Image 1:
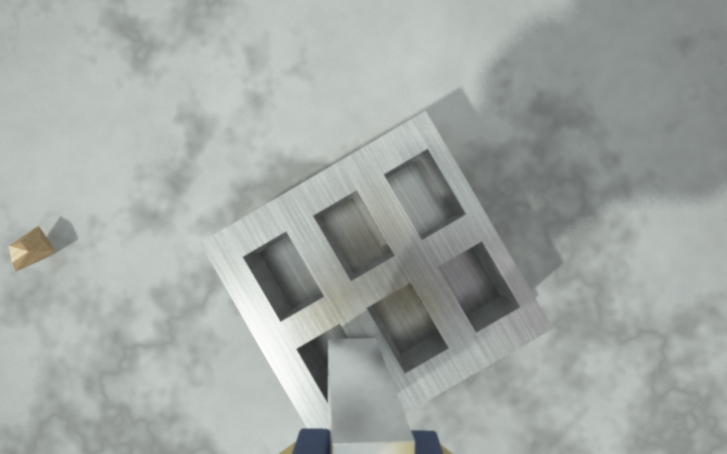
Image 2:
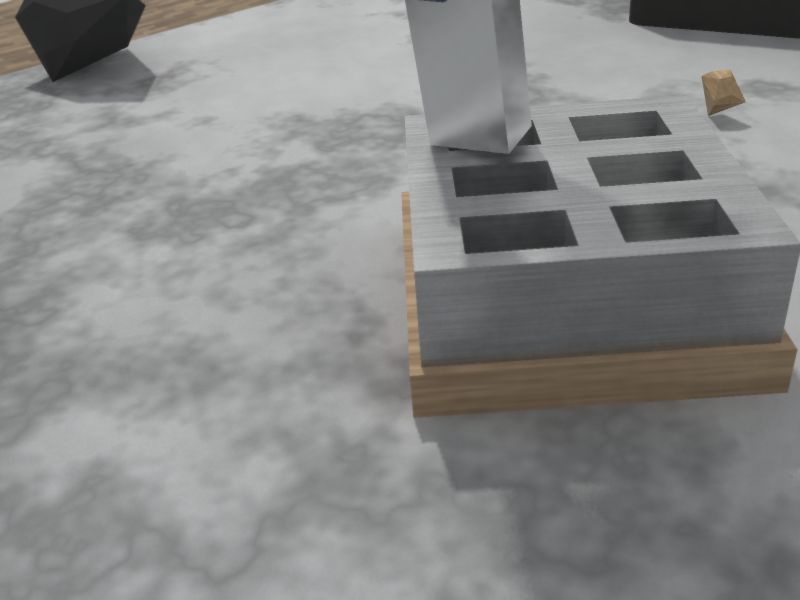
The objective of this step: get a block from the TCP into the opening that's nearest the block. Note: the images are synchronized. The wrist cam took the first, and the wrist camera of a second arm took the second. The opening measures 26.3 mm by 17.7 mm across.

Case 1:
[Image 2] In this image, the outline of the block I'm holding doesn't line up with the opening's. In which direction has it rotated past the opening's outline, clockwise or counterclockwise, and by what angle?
Clockwise, 31°.
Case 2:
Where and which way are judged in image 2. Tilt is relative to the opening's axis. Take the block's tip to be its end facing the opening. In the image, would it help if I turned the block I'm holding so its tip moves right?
No
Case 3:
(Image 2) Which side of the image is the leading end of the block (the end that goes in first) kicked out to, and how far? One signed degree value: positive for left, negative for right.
-6°
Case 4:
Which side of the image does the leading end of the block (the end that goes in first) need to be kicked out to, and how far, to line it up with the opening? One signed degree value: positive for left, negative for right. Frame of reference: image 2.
6°
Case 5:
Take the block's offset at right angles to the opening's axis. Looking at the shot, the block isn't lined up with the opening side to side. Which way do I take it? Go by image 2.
Right
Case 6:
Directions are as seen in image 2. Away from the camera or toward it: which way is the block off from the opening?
toward
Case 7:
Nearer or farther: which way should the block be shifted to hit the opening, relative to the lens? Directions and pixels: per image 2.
Farther
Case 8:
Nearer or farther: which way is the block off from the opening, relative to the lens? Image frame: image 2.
Nearer
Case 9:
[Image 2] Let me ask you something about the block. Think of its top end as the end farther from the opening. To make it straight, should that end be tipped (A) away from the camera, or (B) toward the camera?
A
